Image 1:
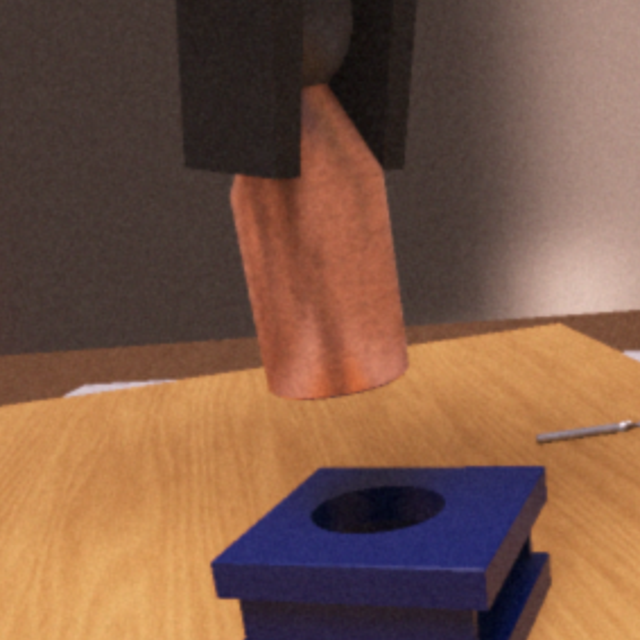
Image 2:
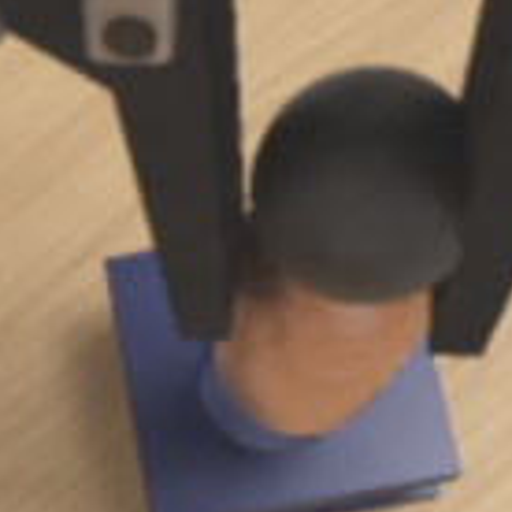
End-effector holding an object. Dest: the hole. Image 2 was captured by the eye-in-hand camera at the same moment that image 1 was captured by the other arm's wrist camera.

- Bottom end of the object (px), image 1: (338, 378)
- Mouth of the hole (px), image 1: (377, 508)
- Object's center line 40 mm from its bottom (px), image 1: (302, 158)
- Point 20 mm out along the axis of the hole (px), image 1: (366, 413)
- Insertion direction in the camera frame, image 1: [0.12, 0.91, 0.39]
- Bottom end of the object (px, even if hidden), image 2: (301, 350)
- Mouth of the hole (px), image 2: (275, 376)
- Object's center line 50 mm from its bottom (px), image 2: (349, 230)
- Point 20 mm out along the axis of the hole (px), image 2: (279, 344)
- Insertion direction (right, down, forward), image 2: [0.10, 0.20, 0.97]
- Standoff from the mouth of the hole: 28 mm
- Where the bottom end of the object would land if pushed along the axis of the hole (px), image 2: (292, 394)
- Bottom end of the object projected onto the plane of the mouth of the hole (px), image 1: (355, 512)
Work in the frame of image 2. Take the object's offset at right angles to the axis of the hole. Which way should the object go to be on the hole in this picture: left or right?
left
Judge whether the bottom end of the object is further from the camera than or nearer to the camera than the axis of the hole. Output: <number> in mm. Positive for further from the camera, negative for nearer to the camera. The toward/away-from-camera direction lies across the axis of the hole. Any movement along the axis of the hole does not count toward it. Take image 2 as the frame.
-3
